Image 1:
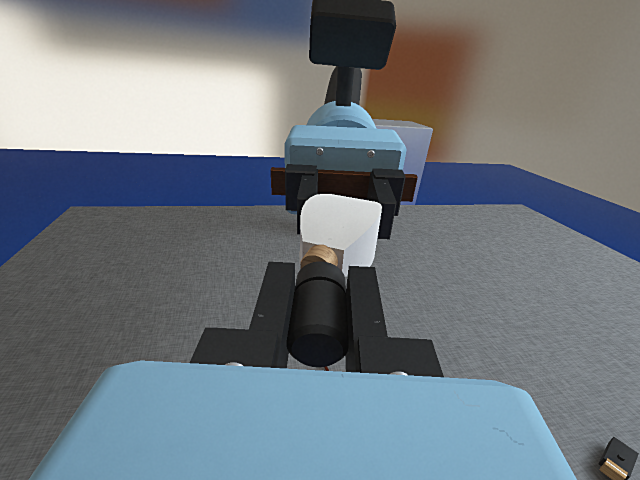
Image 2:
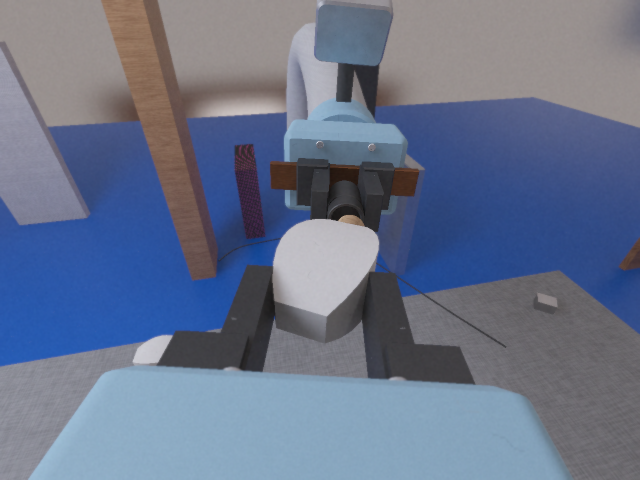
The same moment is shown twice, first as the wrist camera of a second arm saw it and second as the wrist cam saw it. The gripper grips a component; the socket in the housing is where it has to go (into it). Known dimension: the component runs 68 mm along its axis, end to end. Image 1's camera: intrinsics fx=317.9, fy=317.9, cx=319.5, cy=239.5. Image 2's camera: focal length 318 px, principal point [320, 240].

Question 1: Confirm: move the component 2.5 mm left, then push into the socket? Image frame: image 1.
Not yet. That move goes the wrong way. Tilt the component's tail end 18° left and 2° closer to the camera, pivoting on its tip. Shift the component 2.5 mm right. Then push it straight in.
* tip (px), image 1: [315, 269]
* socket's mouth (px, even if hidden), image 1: [320, 280]
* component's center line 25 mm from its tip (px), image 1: [333, 242]
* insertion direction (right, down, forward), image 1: [-0.04, 0.53, -0.85]
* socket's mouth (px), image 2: [345, 220]
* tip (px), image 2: [351, 226]
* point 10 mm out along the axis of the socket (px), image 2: [346, 229]
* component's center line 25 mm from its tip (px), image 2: [336, 253]
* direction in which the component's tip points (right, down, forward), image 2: [0.34, -0.52, 0.79]
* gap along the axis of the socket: 7.0 mm
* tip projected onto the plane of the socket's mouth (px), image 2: [350, 220]
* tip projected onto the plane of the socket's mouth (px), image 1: [314, 280]
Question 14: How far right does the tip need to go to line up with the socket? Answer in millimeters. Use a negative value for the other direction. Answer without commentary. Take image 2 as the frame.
-2.5
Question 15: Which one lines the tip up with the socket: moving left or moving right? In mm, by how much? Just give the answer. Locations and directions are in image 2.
2.5 mm left
